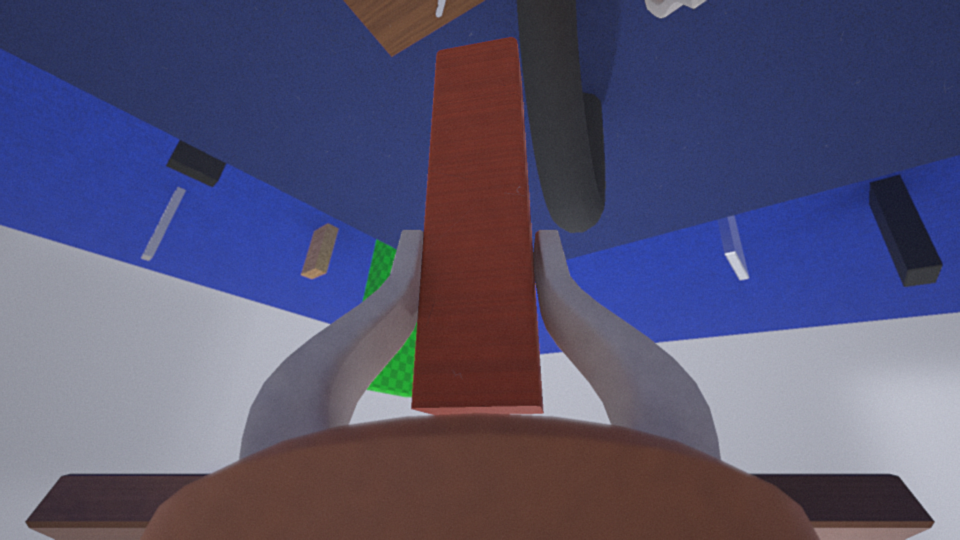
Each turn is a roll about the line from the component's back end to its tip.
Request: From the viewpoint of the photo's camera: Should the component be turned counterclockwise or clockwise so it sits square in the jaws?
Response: clockwise

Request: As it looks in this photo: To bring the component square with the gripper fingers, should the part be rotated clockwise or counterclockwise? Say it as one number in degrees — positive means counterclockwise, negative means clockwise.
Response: -11
